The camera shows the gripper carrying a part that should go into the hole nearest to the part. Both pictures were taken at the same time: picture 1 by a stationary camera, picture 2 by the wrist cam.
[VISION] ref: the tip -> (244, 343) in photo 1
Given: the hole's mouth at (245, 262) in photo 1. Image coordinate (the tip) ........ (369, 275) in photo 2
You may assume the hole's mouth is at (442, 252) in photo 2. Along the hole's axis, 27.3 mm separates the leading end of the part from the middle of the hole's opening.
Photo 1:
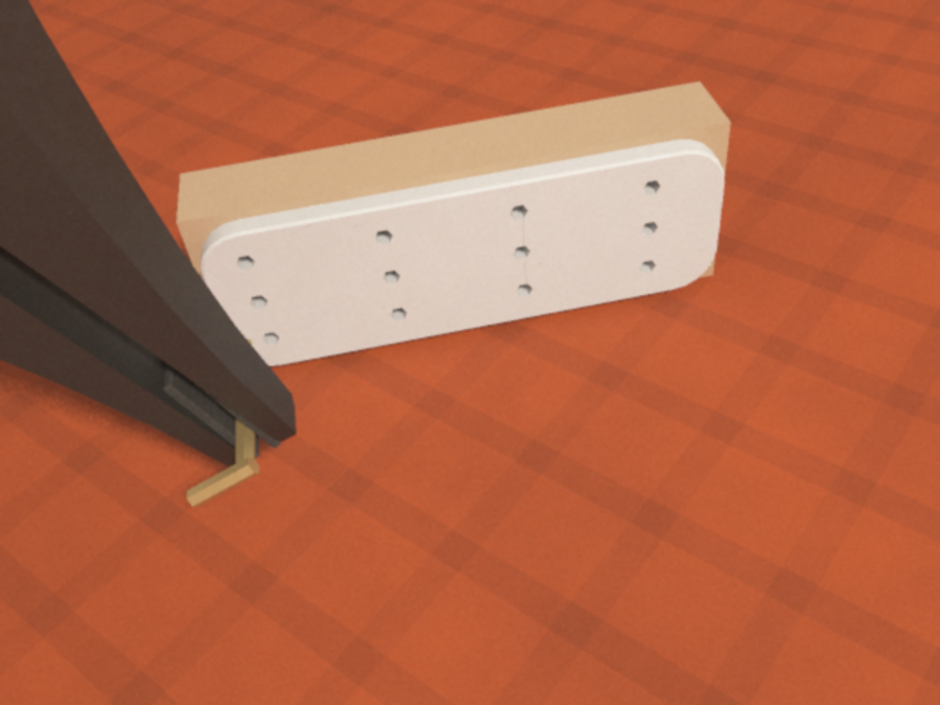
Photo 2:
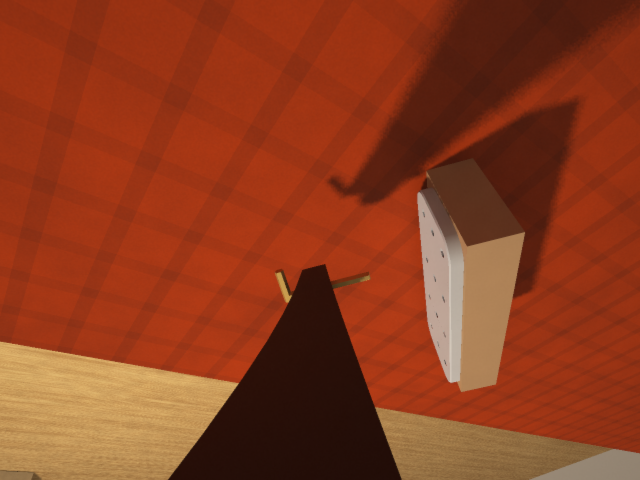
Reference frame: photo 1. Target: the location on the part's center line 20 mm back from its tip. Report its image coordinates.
(245, 420)
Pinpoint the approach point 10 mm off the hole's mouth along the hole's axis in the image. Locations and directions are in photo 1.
(245, 292)
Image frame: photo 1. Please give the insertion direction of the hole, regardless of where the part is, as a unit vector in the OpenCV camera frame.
[-0.18, -0.68, 0.72]
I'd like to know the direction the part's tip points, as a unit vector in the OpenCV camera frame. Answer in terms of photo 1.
[-0.18, -0.67, 0.72]
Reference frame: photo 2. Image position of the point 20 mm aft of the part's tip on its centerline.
(316, 289)
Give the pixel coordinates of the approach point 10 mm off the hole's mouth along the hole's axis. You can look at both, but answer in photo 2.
(414, 259)
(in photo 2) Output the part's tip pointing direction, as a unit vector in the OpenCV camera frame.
[0.96, -0.26, -0.08]
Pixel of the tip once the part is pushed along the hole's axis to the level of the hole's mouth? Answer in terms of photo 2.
(444, 256)
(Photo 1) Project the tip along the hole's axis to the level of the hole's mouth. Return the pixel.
(243, 255)
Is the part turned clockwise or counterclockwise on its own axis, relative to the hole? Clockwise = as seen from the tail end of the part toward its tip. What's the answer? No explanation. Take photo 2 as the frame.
Counterclockwise
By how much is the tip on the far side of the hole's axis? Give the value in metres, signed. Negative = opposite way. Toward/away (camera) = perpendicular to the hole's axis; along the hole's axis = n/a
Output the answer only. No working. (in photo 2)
-0.001
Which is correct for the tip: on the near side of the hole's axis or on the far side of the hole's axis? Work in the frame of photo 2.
Near side
